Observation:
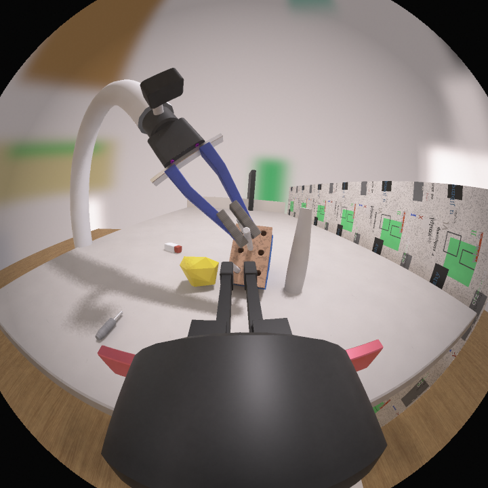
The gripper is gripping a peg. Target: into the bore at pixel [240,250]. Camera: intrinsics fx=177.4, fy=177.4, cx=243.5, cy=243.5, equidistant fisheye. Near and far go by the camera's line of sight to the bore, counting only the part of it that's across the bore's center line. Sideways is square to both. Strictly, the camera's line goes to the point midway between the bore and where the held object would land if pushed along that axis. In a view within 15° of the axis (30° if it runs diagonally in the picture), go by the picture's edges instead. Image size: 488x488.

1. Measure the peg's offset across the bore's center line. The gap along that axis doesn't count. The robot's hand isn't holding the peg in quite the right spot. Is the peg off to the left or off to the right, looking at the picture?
It's off to the right.

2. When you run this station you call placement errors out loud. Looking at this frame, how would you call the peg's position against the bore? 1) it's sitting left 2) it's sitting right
2

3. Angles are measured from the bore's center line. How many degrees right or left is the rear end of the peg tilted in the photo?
2° right.

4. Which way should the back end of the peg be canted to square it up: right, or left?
It should be canted left.

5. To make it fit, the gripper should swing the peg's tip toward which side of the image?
Right
